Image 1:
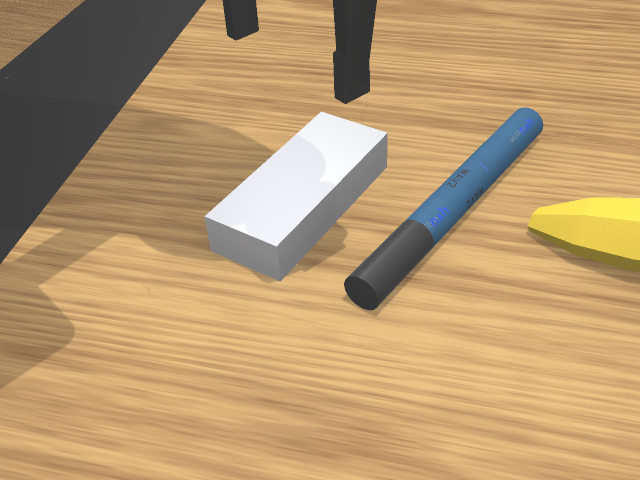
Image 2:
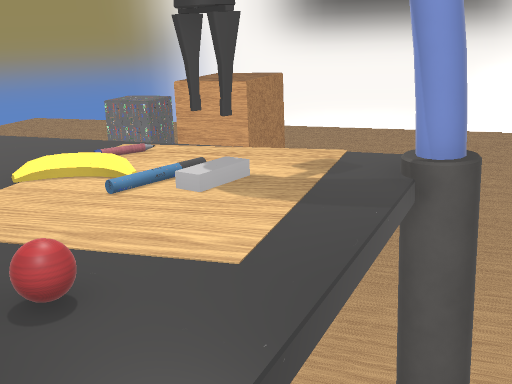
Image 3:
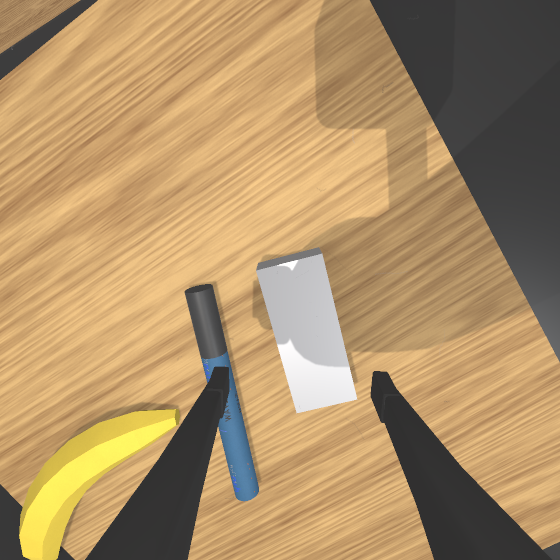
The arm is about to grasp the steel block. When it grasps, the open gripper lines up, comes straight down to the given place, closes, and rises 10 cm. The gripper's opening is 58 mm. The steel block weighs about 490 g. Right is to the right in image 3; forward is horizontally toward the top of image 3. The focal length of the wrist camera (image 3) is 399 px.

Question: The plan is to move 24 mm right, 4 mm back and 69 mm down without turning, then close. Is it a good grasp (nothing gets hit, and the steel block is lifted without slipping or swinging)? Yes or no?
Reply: No
